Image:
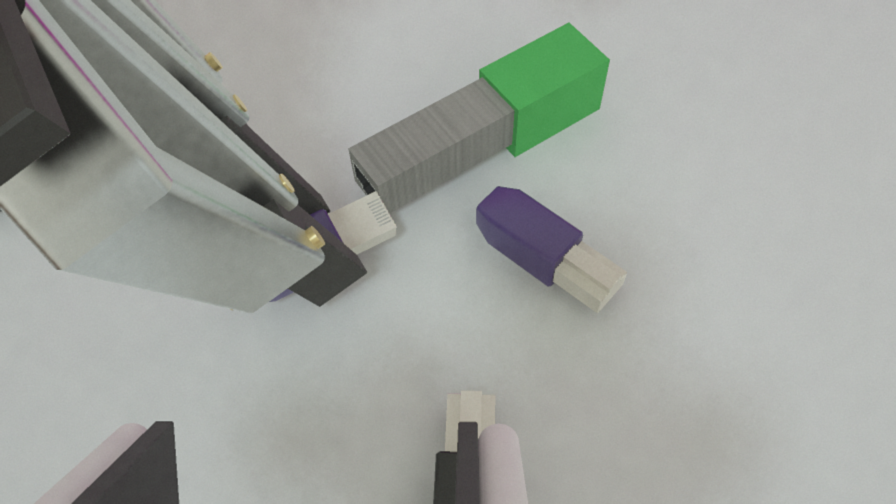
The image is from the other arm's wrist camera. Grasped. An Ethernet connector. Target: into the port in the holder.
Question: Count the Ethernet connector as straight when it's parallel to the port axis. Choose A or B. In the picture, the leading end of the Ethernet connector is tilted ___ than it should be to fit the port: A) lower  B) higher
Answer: A
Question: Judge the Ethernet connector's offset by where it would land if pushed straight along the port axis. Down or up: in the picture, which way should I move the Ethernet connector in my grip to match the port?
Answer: up
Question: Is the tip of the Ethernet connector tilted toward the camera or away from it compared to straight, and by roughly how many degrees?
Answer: Toward the camera, 3°
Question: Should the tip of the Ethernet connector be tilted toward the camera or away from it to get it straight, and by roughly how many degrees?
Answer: Away from the camera, 3°
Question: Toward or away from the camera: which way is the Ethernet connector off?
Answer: Toward the camera
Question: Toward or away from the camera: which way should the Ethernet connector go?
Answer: Away from the camera
